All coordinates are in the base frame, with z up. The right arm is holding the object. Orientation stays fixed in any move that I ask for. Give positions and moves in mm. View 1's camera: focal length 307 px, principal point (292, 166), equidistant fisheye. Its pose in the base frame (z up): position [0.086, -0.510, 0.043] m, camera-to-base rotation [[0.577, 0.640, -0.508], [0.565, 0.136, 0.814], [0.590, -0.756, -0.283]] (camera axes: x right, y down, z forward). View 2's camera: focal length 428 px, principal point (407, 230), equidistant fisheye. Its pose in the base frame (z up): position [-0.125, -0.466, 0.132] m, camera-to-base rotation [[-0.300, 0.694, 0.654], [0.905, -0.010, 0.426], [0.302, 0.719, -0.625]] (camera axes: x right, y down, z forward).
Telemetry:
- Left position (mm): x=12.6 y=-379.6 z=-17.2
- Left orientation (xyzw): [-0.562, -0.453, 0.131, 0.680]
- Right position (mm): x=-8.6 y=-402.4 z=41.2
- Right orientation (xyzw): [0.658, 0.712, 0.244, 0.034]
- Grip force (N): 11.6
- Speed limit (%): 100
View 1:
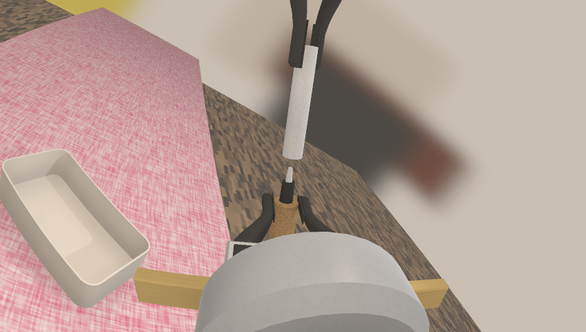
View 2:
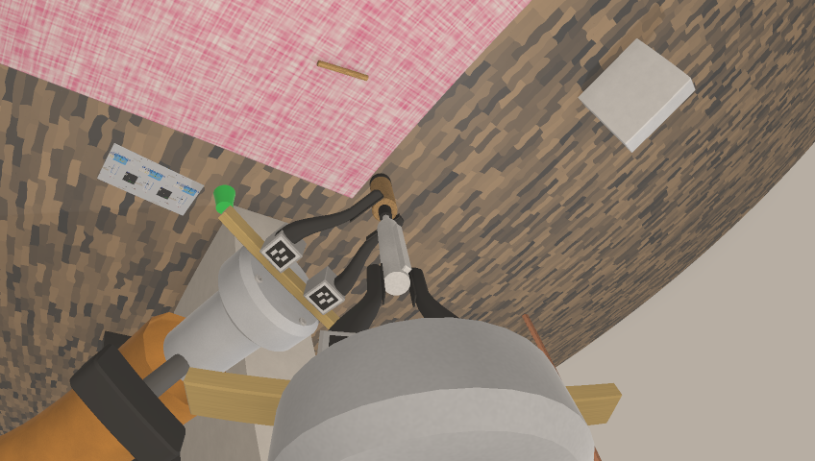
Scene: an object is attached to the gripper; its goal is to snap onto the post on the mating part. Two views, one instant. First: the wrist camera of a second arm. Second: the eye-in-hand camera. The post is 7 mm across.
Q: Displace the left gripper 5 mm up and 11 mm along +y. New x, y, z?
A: x=12.6 y=-368.6 z=-12.2
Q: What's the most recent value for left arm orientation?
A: [-0.562, -0.453, 0.131, 0.680]
